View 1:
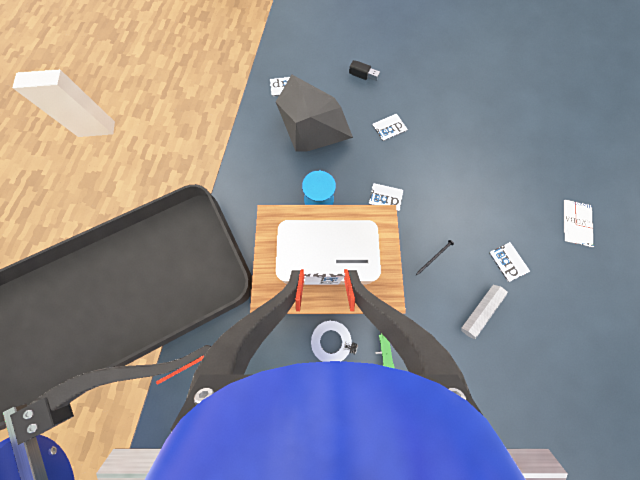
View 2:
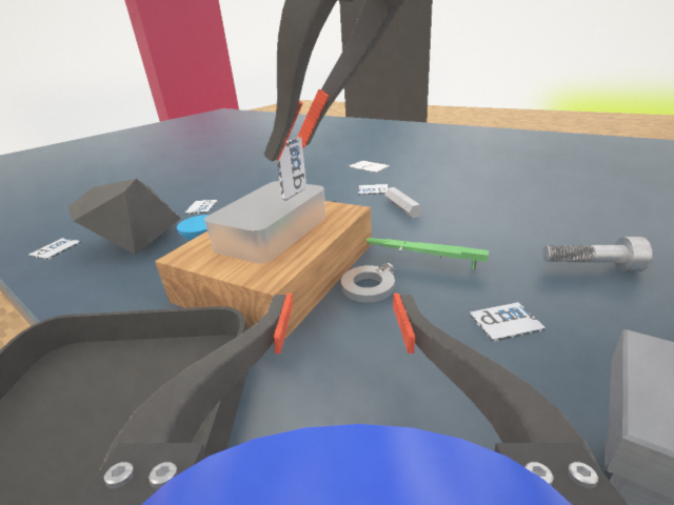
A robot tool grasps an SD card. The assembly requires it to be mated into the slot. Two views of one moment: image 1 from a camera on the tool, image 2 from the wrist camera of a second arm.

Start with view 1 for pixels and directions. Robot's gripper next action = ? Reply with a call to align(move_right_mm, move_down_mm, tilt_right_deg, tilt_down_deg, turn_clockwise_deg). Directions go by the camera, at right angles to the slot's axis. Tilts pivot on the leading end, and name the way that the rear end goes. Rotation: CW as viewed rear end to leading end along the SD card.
align(23.9, -17.7, -3, 1, 0)
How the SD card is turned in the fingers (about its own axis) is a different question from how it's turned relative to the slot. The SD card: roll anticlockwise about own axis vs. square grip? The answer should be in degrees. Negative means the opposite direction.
0
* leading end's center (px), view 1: [321, 282]
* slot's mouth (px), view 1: [352, 261]
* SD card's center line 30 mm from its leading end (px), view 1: [324, 275]
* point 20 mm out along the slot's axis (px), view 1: [355, 255]
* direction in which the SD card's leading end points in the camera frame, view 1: [-0.06, 0.30, 0.95]
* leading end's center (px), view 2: [294, 193]
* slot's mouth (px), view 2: [294, 194]
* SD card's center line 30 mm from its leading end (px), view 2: [289, 144]
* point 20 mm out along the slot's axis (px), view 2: [291, 166]
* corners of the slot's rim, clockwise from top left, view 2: [282, 200], [302, 188], [306, 188], [286, 201]
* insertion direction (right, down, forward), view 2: [0.07, 0.87, 0.49]
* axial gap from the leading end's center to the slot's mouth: 1.15 cm
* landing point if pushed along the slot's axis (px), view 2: [297, 210]
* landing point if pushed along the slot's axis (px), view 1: [321, 284]
